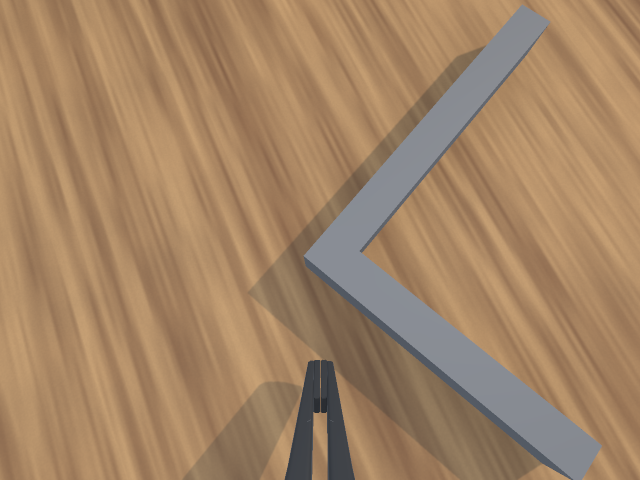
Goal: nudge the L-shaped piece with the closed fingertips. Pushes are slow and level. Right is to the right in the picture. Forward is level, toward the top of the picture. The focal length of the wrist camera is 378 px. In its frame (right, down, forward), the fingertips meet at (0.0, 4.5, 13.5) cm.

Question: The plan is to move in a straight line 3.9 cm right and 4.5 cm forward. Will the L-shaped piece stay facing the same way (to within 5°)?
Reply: Yes.

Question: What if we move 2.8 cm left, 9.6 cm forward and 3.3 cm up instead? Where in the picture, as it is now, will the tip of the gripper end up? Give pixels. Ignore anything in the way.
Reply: (238, 73)

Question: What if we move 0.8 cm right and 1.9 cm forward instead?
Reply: (341, 313)
